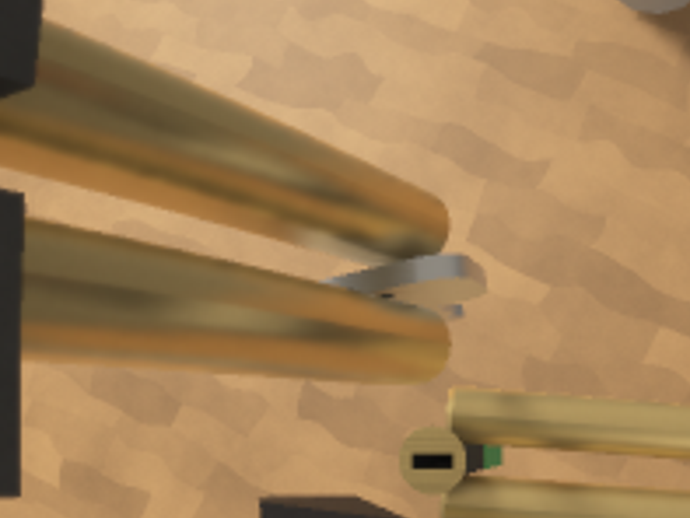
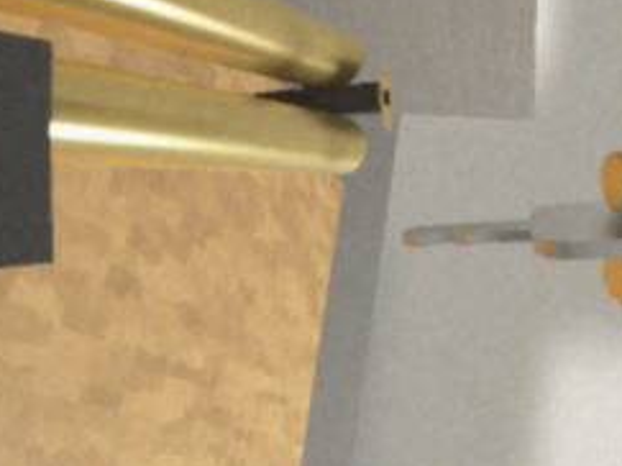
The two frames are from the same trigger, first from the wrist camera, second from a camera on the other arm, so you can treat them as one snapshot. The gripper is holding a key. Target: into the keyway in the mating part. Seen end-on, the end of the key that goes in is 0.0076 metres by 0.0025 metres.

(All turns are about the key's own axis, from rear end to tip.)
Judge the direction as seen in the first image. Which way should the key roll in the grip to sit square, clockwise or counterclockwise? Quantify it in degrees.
10° clockwise

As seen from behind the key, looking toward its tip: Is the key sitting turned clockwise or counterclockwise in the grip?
Counterclockwise

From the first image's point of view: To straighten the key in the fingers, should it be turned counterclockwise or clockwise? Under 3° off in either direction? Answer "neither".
Clockwise
